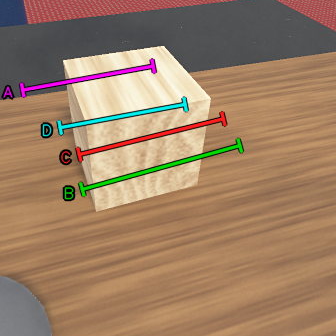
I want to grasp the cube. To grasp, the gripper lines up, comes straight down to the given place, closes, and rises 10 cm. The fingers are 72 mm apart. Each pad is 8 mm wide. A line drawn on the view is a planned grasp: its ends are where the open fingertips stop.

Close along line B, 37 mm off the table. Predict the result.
The fingers miss it, and close on air.
